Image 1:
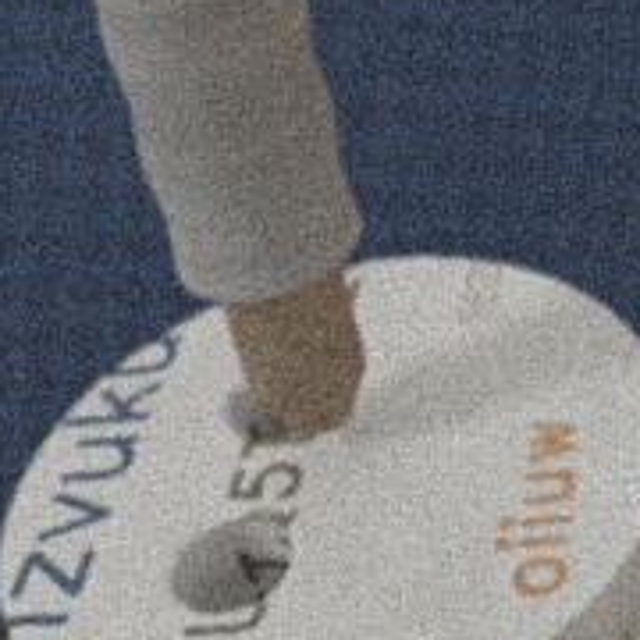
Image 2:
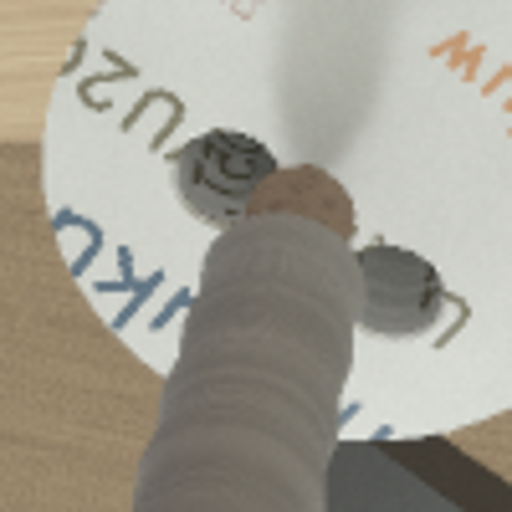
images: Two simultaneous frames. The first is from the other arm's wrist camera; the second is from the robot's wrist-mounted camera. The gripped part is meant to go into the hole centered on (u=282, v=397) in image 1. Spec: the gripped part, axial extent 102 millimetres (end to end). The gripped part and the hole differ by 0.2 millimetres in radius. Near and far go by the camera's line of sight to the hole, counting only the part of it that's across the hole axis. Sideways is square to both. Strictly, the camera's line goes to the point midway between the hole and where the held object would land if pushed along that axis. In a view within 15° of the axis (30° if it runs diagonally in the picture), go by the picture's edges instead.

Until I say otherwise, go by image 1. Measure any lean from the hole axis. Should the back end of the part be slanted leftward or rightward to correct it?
It should be slanted leftward.
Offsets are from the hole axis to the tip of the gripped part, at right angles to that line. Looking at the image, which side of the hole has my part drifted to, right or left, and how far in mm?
Right, 2.5 mm
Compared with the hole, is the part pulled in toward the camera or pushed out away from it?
Pulled in
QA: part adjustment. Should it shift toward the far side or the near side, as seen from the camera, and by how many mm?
Far side, 7.4 mm
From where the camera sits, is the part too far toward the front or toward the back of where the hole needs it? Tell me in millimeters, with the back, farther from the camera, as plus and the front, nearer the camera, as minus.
-7.4 mm
